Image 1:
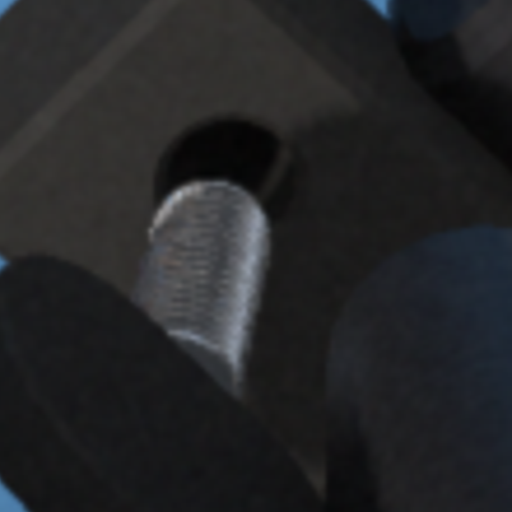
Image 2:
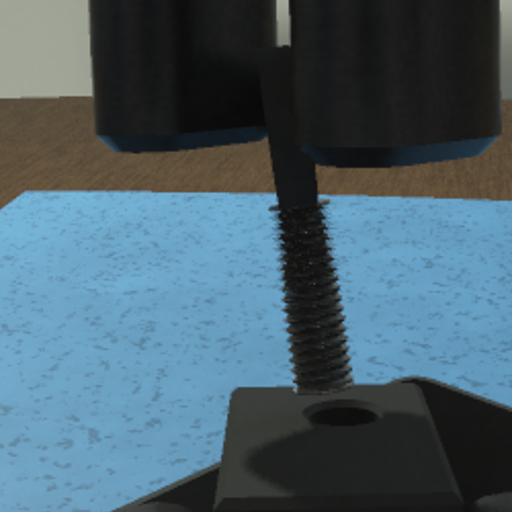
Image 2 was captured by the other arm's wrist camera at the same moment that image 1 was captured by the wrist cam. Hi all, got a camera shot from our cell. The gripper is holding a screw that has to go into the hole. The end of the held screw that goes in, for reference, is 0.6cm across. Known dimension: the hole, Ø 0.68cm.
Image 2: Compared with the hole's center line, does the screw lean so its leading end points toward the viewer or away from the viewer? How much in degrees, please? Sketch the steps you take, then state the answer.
If it were straight, the screw would be seen about 73° from end-on
It's seen about 80° from end-on
Its back end leans 80 - 73 = 7° away from the viewer, so its leading end points toward the viewer
Answer: 7° toward

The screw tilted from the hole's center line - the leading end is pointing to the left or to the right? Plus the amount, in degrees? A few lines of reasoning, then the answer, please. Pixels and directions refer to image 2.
Leading end at x=324, y=389
30 mm back along its center line: x=280, y=70
If it were straight, that would be at x=316, y=66
The difference has a component of 38.0 px to the left
At about 11.04 px/mm, that's 38.0 / 11.04 = 3.4 mm
Its back end leans asin(3.4 / 30) = 7° that way, so its leading end points to the right
Answer: 7° right

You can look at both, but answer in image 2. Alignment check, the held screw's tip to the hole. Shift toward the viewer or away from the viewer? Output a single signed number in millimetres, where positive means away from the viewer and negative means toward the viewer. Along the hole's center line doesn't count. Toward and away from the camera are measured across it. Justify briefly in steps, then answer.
Image 2: leading end at x=324, y=389, hole at x=344, y=412
Image 1: leading end at x=212, y=233, hole at x=231, y=186
Let g be the gap along the axis, d the offset away from image 2's camera, and s the offset to the right in image 2
s ≈ -1.8 mm
In image 2 it looks 2.2 mm out along the axis: 0.95 g + 0.32 d = 2.2
In image 1 it looks 2.1 mm out along the axis: 0.39 g - 0.77 d - 0.5 s = 2.1
Solving: g = 2.4 mm, d = -0.3 mm
Answer: +0.3
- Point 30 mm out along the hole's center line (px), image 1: x=285, y=472
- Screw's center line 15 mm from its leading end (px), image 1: x=180, y=364
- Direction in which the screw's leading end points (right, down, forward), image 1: [0.20, -0.31, 0.93]
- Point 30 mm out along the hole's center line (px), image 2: x=338, y=92
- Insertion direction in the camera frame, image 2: [0.03, 0.96, 0.27]
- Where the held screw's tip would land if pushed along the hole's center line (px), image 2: x=324, y=413
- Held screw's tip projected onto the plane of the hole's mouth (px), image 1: x=209, y=213

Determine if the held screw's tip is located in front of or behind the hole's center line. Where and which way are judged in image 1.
Behind
